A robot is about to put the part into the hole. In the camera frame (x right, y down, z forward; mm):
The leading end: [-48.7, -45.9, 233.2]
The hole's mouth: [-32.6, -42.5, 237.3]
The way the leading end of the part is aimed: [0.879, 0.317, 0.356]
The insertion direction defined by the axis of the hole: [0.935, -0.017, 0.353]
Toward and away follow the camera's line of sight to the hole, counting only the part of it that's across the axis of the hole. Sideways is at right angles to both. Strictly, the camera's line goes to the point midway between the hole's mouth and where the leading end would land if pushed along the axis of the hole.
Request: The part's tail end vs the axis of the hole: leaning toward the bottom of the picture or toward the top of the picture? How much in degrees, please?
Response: up, 19.4°
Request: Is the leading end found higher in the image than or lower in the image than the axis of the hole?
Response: higher
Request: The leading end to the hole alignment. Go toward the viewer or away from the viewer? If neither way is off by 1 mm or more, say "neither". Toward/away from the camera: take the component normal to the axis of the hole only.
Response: toward
